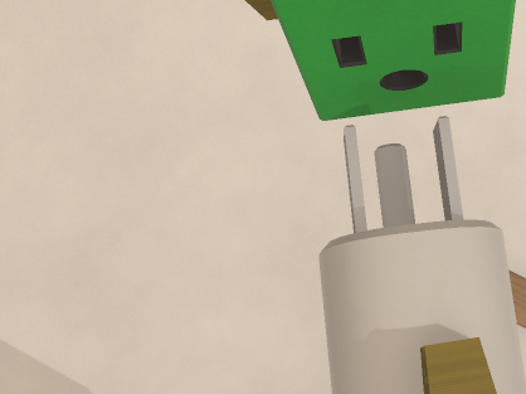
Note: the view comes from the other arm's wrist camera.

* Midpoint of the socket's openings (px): [401, 62]
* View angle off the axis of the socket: 64.9°
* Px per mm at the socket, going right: 7.5
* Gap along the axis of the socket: 0.6 cm
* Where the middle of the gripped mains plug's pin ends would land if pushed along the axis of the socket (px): [387, 97]
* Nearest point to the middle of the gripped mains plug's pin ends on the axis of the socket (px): [406, 104]
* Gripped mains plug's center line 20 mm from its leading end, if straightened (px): [409, 273]

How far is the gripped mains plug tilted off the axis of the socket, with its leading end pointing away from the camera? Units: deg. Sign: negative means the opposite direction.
-5.4

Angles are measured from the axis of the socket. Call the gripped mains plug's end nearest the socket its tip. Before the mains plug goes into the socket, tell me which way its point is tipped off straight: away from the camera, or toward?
Toward

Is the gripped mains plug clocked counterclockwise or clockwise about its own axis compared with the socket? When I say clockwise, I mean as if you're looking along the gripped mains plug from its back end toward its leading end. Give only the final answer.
Clockwise

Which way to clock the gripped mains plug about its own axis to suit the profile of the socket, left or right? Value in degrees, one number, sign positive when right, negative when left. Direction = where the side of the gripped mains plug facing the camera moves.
-7.5

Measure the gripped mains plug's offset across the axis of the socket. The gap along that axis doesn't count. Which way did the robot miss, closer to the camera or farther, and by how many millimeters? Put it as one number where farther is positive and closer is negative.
+11 mm

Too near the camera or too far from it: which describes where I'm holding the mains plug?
Too far from it.

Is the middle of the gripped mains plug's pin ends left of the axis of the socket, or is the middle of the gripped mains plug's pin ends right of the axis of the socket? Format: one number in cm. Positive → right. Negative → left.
-0.3
